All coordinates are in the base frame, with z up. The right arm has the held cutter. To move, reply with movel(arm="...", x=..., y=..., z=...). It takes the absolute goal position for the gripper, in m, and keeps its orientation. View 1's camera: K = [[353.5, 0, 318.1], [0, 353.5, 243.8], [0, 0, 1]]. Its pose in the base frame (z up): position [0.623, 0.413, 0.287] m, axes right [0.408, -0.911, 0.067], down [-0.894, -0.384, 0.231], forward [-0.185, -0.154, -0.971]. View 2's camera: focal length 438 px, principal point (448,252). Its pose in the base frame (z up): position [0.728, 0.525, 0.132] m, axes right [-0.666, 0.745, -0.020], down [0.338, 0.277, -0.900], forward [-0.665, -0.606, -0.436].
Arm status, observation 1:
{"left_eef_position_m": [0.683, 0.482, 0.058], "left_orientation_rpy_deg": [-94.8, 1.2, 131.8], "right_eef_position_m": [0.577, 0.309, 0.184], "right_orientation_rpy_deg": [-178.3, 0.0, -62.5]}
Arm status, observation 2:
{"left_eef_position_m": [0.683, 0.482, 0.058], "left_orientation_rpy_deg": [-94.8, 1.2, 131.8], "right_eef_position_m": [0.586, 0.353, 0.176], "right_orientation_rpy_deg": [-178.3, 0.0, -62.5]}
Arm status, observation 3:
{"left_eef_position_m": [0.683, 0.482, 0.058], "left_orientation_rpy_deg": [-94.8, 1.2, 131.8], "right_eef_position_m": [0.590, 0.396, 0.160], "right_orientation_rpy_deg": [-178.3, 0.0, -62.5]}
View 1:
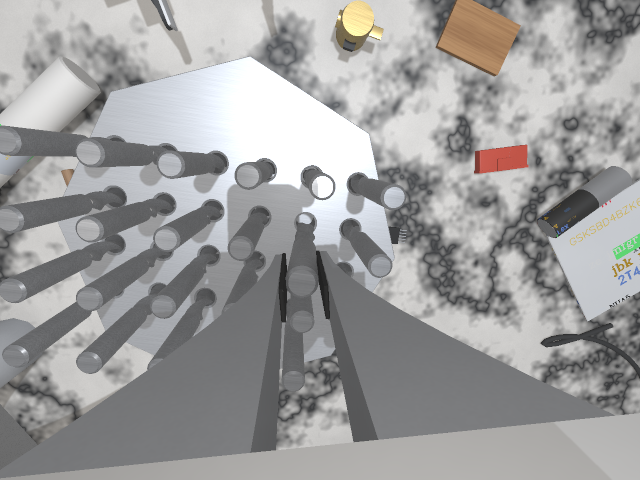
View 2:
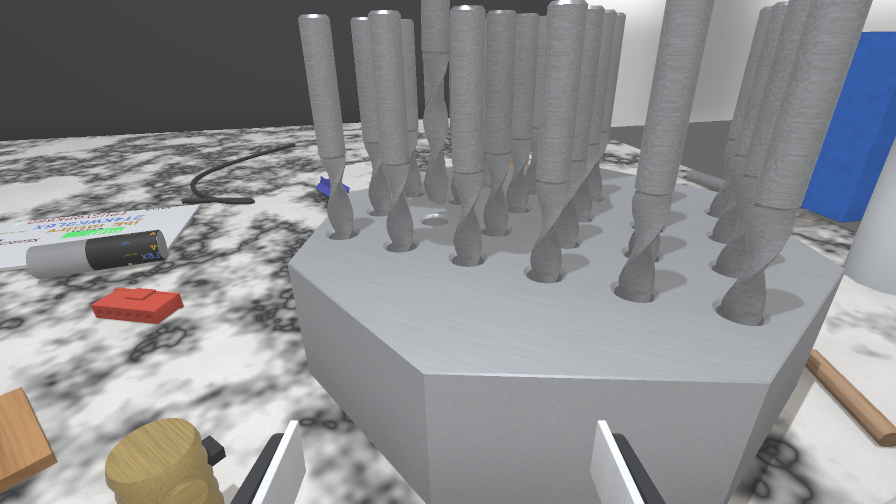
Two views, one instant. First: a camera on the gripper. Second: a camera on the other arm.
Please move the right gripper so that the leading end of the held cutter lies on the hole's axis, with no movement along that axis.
movel(arm="right", x=0.592, y=0.396, z=0.160)
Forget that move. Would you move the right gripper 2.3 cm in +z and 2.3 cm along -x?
movel(arm="right", x=0.567, y=0.396, z=0.183)
